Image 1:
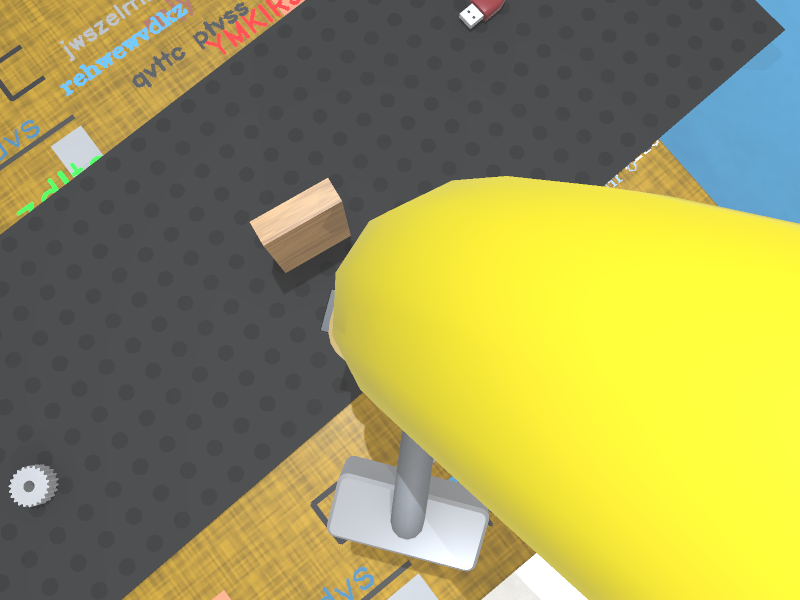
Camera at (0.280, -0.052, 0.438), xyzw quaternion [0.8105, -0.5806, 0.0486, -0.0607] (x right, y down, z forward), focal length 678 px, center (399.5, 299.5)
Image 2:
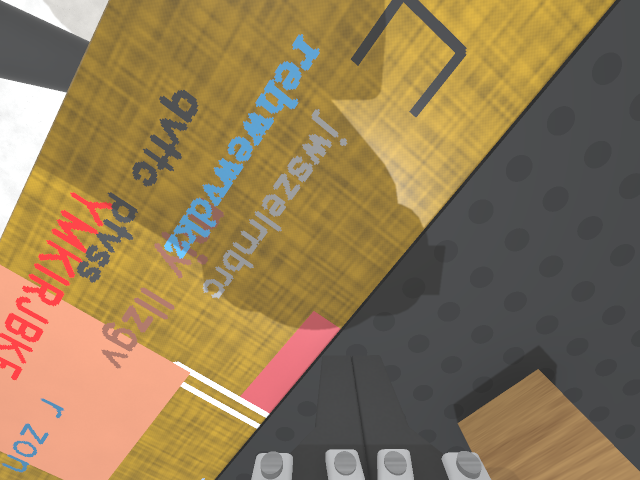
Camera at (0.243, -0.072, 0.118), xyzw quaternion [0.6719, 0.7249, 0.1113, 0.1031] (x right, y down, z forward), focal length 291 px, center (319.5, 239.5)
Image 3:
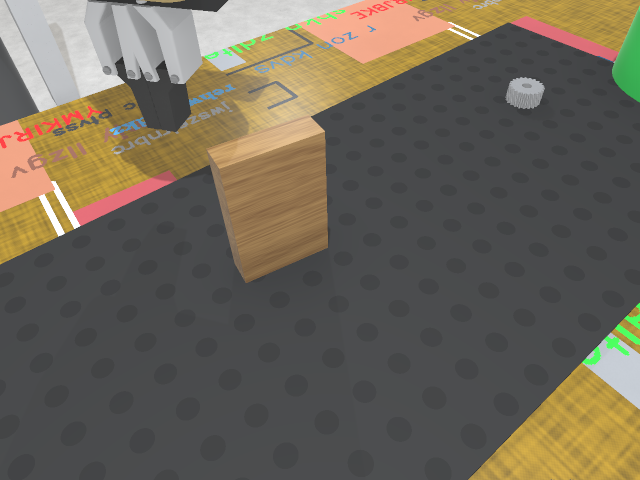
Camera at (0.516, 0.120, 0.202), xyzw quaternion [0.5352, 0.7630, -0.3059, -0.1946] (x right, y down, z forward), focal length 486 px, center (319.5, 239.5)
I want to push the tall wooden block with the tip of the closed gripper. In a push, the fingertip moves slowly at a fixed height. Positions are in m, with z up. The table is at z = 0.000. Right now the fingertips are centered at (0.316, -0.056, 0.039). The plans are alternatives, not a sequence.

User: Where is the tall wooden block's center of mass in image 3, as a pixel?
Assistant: (275, 204)

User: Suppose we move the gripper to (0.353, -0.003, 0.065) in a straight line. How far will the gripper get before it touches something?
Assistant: All the way

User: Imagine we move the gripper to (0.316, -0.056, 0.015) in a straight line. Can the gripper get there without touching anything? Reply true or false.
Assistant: true

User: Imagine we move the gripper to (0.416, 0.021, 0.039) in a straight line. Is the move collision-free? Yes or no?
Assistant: No

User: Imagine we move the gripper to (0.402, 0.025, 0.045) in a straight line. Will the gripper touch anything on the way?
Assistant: Yes
